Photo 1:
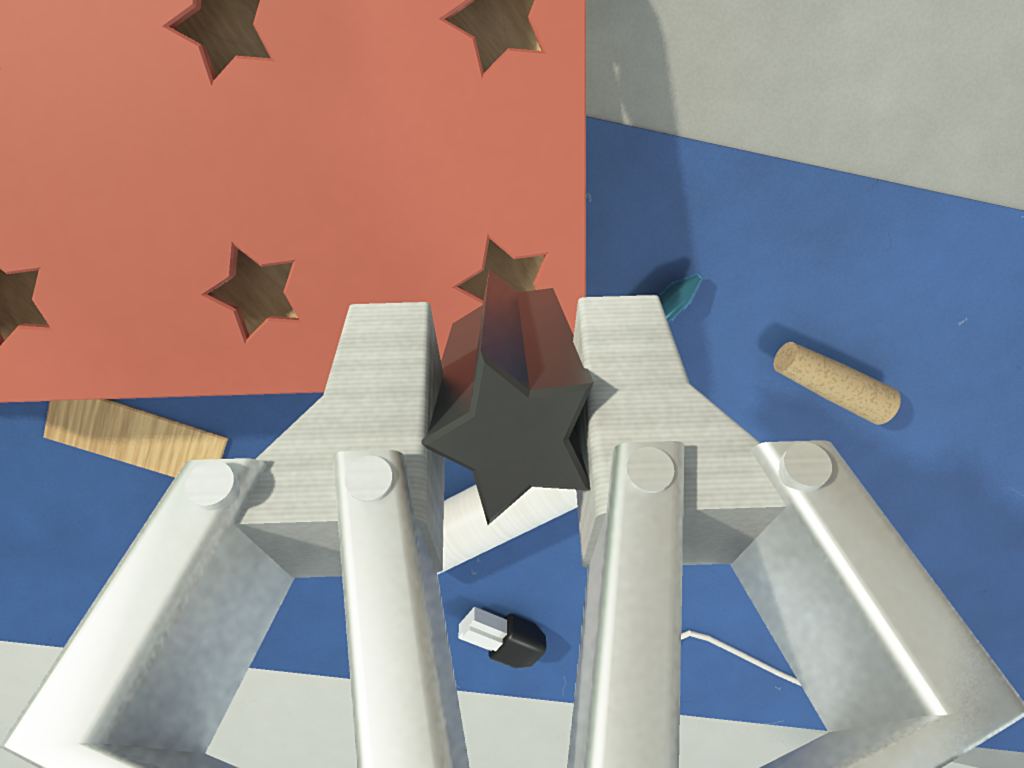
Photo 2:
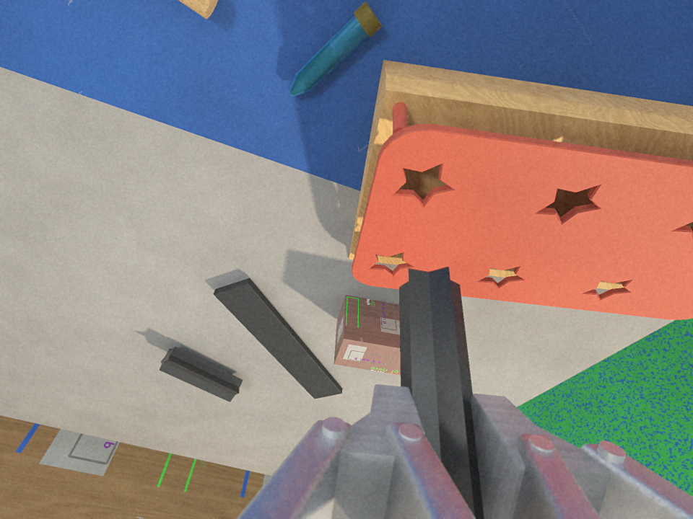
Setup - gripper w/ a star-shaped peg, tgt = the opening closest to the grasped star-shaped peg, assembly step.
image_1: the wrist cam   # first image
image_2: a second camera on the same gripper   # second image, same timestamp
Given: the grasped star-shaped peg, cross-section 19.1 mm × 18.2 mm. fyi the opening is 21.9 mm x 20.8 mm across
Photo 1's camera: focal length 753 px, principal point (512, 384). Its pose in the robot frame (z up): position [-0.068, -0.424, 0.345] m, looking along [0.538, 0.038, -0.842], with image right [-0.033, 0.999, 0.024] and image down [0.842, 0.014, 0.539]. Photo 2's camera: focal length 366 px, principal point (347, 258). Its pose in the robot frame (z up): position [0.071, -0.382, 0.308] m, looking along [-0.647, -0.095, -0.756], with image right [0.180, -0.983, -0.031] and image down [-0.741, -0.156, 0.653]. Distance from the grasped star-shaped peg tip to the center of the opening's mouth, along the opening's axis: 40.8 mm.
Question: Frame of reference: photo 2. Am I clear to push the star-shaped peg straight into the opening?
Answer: Yes. It's lined up and straight, so guide it straight in.
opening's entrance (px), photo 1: (506, 285)
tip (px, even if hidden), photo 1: (508, 321)
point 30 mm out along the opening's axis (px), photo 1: (507, 309)
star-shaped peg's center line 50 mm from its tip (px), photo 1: (512, 406)
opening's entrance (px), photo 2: (422, 185)
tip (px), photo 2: (428, 279)
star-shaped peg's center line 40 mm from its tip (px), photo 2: (437, 414)
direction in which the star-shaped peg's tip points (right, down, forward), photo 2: [0.06, -0.84, 0.54]
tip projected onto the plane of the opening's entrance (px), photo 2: (422, 185)
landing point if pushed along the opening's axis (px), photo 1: (506, 286)
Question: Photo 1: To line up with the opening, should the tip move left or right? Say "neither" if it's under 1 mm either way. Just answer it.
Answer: neither
